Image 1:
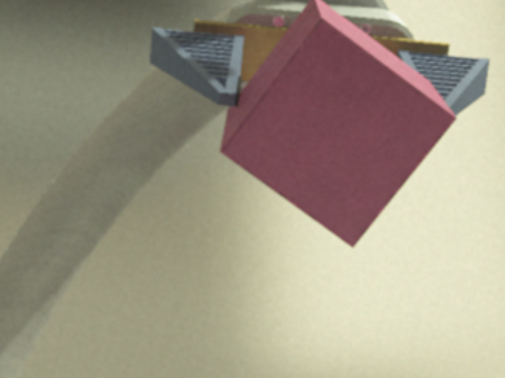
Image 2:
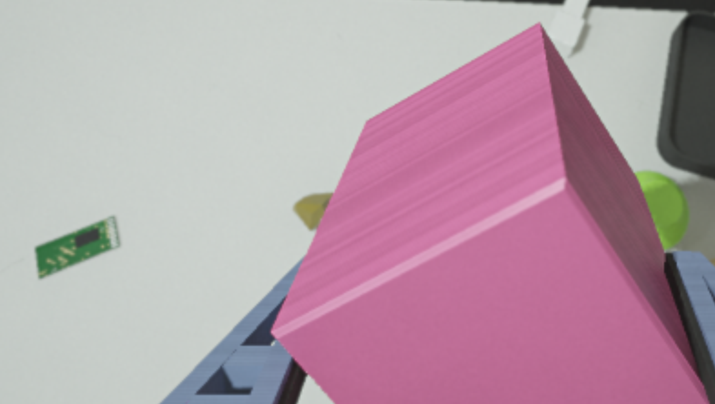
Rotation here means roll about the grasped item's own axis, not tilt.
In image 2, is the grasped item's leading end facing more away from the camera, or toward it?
away

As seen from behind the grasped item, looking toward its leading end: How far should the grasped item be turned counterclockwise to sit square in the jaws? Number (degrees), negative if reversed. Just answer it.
-31
